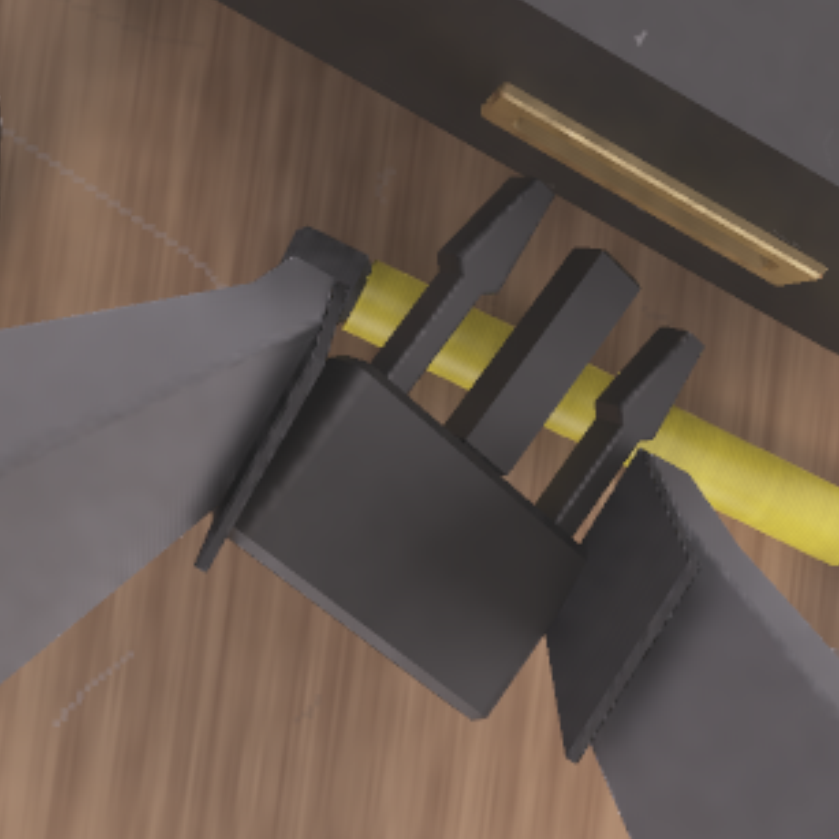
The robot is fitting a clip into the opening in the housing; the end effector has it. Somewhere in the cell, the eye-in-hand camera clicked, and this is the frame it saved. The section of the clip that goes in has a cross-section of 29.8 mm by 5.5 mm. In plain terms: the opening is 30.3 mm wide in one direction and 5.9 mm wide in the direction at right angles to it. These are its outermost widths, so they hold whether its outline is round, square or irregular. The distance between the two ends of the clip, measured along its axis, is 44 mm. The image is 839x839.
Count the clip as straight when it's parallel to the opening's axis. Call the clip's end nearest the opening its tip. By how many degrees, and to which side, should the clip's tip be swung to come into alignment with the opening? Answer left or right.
8 degrees, left

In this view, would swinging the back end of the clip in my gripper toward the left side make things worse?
Yes

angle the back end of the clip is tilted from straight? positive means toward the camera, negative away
+7°

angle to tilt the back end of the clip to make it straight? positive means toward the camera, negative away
-7°

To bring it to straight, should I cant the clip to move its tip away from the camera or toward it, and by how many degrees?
Tip toward the camera, 7°
